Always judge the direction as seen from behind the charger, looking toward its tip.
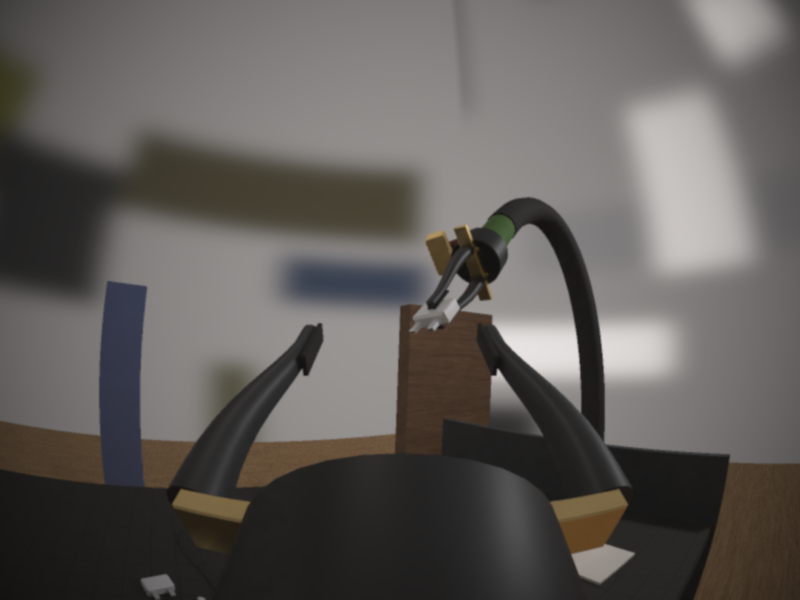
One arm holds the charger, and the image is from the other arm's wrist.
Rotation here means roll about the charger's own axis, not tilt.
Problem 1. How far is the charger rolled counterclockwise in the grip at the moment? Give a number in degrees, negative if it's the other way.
-7
